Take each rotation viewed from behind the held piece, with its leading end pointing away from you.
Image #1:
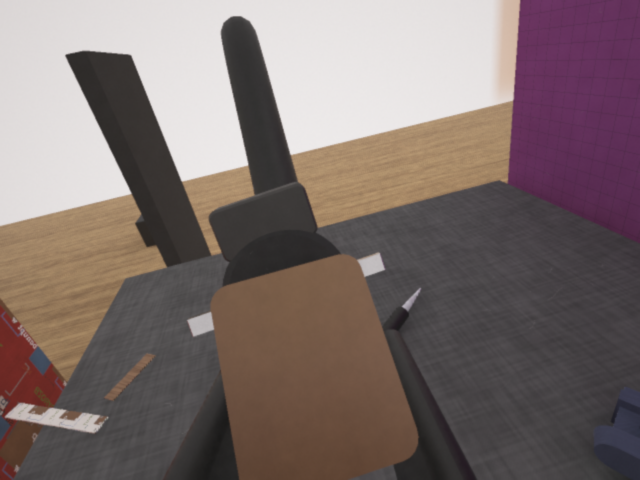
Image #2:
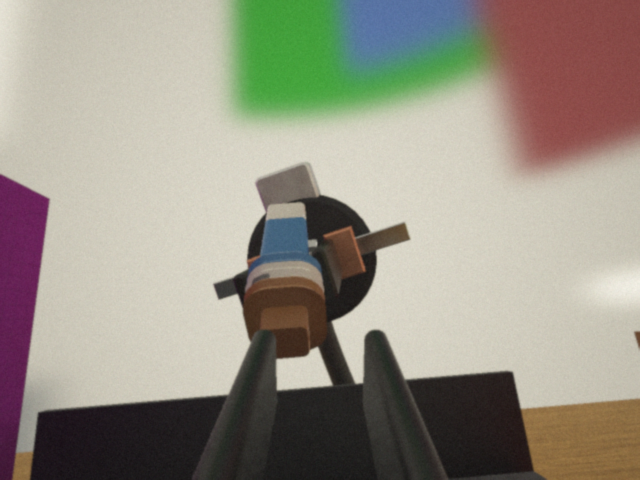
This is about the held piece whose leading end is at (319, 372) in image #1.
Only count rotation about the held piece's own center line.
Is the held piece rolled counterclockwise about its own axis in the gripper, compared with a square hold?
Yes
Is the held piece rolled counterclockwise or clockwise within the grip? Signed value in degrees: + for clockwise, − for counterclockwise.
-16
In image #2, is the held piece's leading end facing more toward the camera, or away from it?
Toward
